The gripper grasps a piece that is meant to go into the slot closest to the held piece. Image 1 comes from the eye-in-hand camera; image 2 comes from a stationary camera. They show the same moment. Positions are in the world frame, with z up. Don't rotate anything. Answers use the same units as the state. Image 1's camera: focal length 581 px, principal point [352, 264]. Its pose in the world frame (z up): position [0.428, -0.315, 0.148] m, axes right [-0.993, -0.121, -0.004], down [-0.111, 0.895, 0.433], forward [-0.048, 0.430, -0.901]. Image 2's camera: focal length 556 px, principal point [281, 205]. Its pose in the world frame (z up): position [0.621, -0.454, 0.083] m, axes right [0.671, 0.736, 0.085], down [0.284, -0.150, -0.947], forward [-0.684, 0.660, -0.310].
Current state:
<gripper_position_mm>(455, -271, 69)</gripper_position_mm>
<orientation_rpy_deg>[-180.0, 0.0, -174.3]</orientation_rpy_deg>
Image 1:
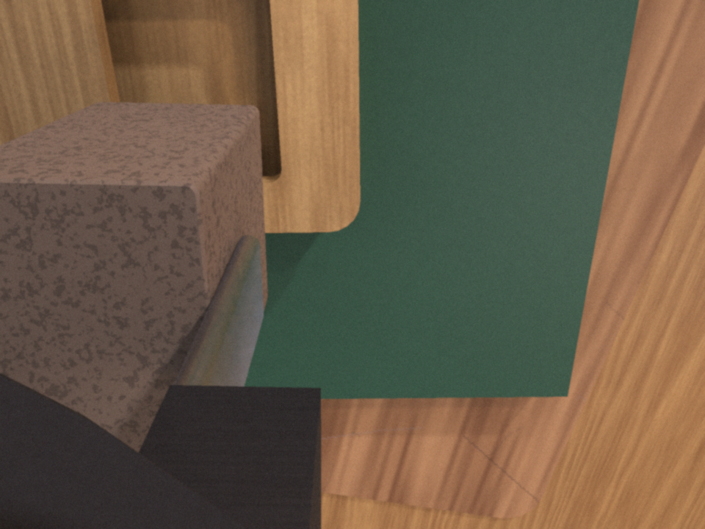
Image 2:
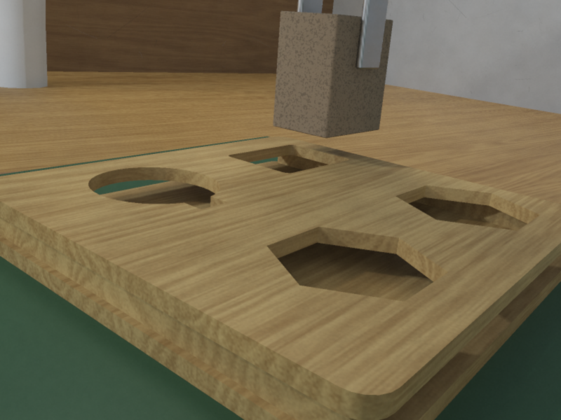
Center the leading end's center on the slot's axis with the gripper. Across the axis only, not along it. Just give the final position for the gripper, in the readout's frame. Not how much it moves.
(457, -294, 69)
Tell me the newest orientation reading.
[-180.0, 0.0, -174.3]
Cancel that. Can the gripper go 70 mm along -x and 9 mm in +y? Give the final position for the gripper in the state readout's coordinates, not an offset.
(385, -262, 69)
